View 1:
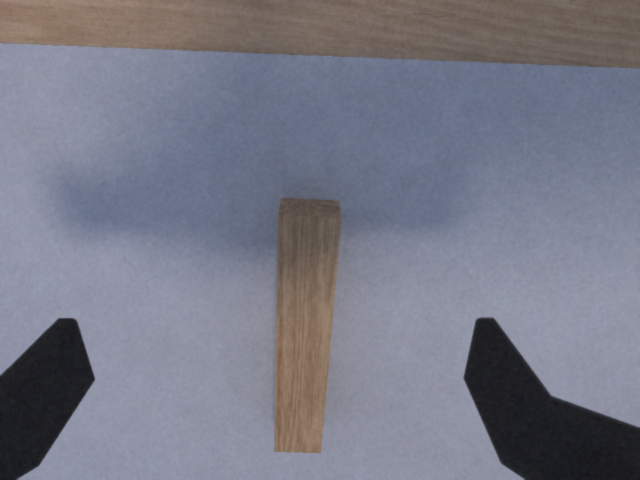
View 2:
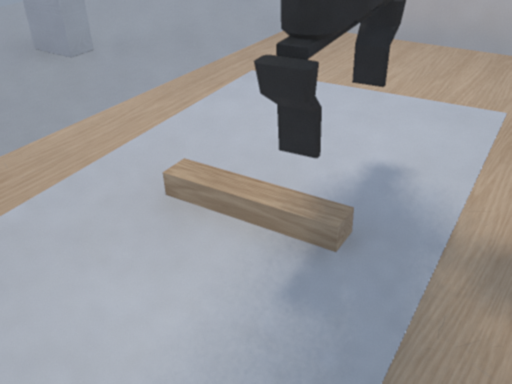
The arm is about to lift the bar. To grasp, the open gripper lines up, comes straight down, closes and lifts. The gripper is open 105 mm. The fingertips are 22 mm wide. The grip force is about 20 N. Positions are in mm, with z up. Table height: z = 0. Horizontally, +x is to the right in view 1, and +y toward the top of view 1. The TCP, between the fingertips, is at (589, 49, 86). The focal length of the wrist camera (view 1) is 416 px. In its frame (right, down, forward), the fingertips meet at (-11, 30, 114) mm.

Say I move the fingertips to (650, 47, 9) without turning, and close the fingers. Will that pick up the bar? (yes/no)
no

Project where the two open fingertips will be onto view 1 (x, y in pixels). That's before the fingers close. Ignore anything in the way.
(311, 234) and (546, 234)
